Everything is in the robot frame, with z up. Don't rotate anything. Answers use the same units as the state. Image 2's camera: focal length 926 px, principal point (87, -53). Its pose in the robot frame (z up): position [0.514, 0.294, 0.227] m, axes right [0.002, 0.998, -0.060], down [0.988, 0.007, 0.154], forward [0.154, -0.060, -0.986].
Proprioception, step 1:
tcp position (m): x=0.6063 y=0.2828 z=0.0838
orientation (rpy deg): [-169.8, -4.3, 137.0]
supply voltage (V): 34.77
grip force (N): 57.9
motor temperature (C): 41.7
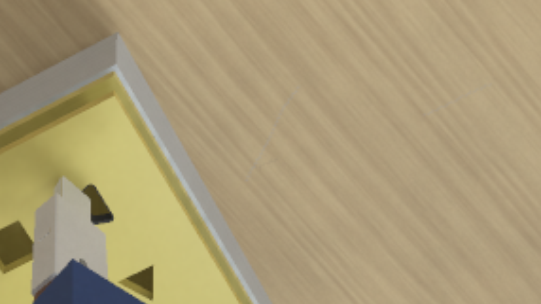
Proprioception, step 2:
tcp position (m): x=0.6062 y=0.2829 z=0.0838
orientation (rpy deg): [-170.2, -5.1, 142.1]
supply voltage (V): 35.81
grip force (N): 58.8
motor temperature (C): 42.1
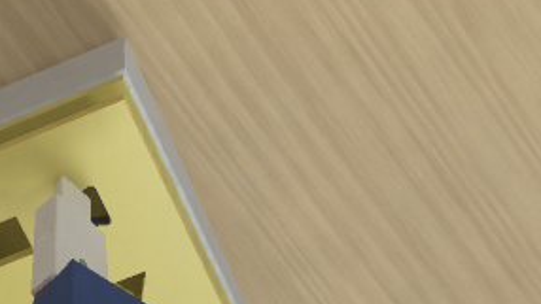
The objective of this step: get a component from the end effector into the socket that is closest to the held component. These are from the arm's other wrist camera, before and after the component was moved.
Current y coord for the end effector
0.2829 m
